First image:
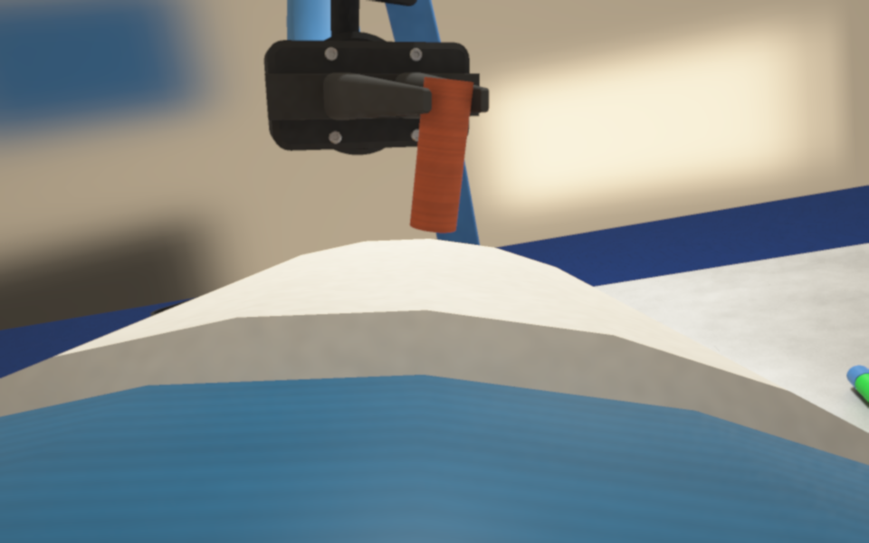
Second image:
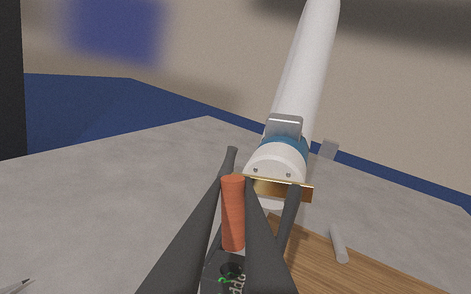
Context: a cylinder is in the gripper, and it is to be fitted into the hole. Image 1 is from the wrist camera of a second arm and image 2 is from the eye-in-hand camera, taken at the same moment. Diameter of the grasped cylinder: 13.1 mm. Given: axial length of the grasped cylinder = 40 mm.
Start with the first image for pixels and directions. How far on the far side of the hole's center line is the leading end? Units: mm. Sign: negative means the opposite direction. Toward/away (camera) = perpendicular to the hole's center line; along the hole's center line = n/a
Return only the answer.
+2
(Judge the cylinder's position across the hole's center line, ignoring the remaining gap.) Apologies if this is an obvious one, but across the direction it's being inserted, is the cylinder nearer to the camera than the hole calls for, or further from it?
further
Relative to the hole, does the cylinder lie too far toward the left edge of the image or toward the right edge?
It lies too far toward the left edge.
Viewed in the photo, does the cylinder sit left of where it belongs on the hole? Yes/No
Yes
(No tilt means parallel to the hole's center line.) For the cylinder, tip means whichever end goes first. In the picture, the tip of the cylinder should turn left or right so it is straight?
right
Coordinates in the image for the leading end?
(432,227)
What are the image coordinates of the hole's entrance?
(433,292)
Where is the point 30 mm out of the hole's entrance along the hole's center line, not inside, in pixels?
(438,187)
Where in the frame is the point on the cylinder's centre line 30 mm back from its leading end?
(444,118)
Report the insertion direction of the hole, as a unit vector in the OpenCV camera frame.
[-0.05, 0.96, 0.28]
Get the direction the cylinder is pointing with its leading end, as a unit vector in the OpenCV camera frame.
[-0.11, 0.96, 0.28]
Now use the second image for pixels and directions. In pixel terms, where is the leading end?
(233,244)
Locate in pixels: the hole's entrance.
(231,269)
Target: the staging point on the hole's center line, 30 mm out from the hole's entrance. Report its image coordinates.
(233,224)
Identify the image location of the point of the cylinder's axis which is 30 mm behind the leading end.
(232,195)
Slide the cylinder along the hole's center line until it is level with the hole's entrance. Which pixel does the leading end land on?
(231,272)
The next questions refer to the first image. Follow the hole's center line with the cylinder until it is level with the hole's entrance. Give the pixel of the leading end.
(429,290)
